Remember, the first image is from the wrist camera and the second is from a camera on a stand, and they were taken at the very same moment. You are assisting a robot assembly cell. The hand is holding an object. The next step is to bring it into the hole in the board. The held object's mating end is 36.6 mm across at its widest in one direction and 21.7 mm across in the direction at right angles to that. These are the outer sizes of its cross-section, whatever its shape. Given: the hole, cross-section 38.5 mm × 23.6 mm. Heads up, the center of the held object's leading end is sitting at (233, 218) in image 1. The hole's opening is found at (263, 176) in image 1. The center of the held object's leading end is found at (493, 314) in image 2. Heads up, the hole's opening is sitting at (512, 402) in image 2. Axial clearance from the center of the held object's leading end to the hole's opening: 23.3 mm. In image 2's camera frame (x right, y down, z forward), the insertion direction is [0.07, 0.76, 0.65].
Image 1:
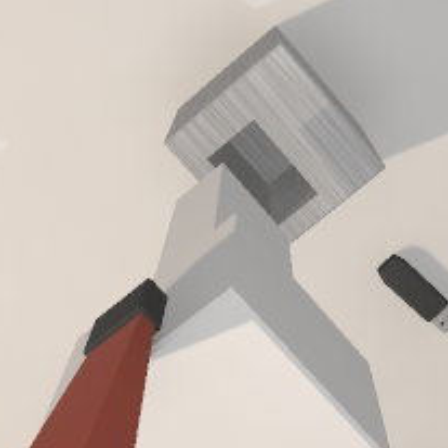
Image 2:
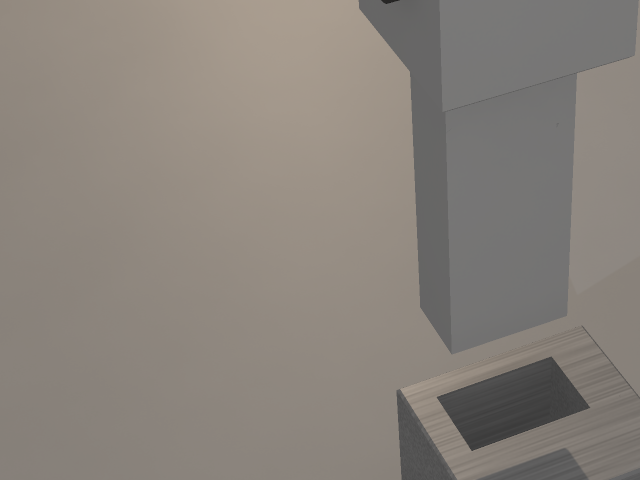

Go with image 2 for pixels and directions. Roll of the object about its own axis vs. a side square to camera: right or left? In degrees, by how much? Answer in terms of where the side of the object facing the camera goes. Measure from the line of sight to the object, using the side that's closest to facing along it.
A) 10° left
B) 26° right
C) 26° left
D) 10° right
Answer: B

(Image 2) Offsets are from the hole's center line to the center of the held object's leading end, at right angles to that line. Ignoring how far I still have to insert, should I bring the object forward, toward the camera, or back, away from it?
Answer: I should bring it forward.

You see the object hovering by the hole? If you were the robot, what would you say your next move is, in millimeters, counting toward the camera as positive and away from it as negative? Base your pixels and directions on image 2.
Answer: +12.8 mm

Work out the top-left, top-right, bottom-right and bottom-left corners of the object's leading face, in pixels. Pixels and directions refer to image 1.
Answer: (181, 199), (222, 166), (283, 236), (243, 267)

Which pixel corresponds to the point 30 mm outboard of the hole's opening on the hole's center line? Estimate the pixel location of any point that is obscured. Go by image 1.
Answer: (264, 201)

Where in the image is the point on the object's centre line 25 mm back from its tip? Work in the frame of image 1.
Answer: (231, 243)

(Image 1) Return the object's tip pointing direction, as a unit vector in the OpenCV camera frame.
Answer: [0.05, -0.34, 0.94]

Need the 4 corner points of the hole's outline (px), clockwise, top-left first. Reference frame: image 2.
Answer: (436, 396), (551, 356), (590, 407), (471, 451)

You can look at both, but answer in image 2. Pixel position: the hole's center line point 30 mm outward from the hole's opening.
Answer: (513, 328)

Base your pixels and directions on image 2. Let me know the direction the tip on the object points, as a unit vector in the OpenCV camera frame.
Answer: [0.07, 0.76, 0.65]

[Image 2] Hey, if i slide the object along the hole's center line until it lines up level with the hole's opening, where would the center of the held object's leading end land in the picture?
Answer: (493, 370)

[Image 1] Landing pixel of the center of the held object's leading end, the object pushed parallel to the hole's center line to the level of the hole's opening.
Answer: (234, 198)

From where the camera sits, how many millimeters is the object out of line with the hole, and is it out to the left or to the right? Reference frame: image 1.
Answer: 11.0 mm, to the left

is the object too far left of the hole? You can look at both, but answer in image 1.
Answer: yes
